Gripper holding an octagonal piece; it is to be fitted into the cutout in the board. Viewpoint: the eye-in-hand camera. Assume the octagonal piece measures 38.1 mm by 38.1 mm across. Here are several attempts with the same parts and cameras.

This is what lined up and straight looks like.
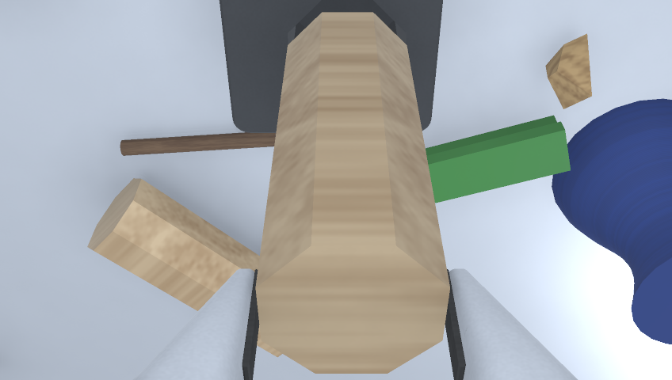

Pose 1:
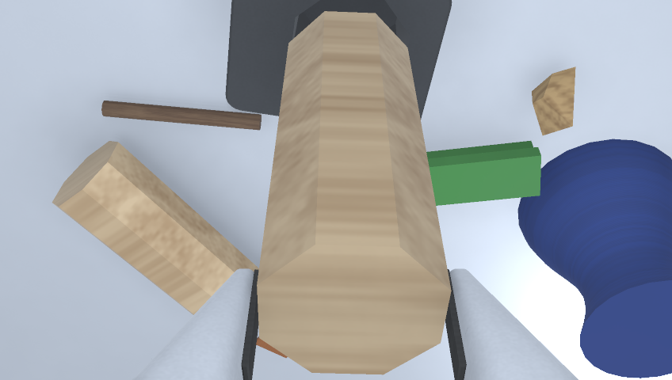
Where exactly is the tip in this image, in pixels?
[347, 67]

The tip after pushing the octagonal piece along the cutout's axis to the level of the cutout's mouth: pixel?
[347, 49]
